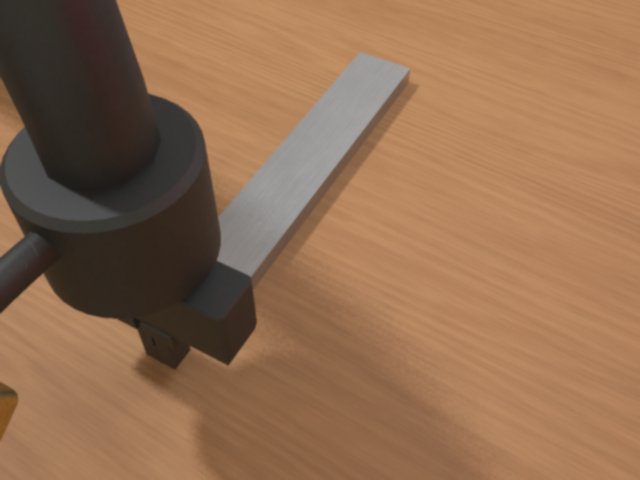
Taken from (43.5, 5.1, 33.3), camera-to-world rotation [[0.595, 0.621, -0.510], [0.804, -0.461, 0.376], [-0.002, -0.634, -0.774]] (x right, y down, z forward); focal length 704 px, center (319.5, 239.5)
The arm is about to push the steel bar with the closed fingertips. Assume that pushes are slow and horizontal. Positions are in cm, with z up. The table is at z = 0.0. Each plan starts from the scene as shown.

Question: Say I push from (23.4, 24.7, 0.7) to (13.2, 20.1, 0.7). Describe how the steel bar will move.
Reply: It slides, and turns clockwise by about 30° (seen from above).

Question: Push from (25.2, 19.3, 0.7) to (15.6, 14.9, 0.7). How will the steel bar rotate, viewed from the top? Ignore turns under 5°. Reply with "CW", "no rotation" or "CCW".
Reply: CW

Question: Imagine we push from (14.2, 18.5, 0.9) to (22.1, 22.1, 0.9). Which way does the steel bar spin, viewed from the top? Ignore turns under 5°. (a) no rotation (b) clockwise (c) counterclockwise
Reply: c
